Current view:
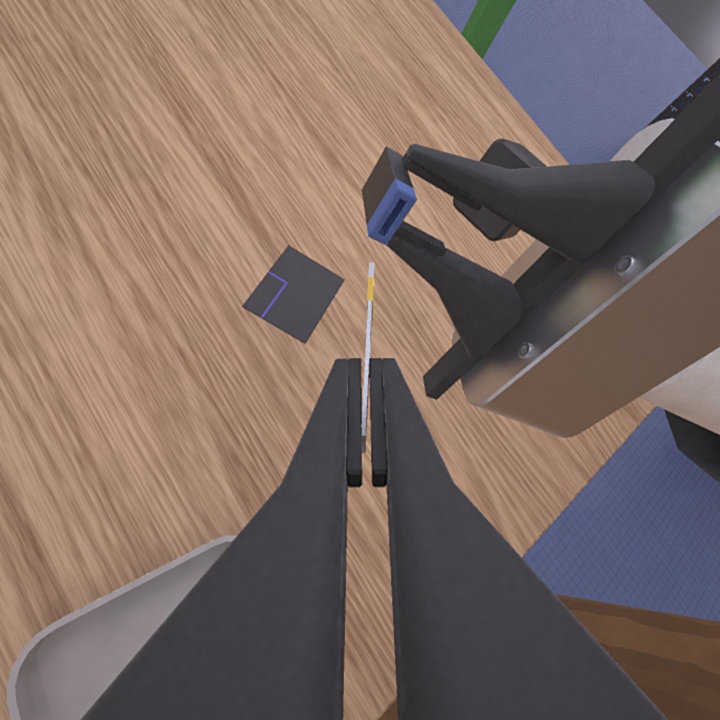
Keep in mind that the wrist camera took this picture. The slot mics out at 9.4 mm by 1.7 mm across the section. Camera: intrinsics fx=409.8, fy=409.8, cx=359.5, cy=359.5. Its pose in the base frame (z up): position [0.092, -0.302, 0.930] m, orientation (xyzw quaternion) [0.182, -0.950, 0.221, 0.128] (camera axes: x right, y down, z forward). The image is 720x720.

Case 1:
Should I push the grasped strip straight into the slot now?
Not yet. Swing the grasped strip's tail end 9° right and 10° towards the camera, pivoting on its tip. Twist it 30° clockwise, as seen from its tail end. Move the grasped strip 7 mm right and 5 mm towards the camera. Then push it straight in.

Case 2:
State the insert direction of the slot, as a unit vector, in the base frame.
[0.24, -0.91, -0.34]

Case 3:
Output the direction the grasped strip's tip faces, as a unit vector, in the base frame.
[0.22, -0.97, -0.11]

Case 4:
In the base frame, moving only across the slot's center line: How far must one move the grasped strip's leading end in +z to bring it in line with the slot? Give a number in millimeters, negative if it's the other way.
+7

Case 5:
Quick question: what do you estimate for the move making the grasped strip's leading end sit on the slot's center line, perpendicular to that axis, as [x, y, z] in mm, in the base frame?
[-2.3, -3.4, 7.5]
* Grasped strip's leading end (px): (371, 277)
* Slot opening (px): (392, 219)
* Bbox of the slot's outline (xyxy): [378, 199, 406, 237]
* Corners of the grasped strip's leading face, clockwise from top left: (369, 262), (374, 262), (374, 290), (369, 290)
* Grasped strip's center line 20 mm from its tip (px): (367, 356)
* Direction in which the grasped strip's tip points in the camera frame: [0.05, -0.86, 0.51]
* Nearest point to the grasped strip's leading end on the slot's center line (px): (399, 249)
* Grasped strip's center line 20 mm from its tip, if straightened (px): (380, 342)
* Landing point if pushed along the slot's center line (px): (367, 245)
